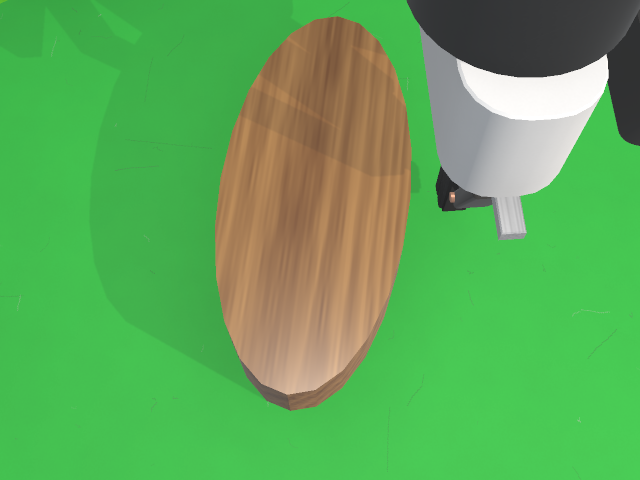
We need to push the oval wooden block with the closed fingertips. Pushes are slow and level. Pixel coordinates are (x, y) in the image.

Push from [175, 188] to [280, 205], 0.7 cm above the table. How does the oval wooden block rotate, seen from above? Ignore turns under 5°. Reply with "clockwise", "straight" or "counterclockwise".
straight
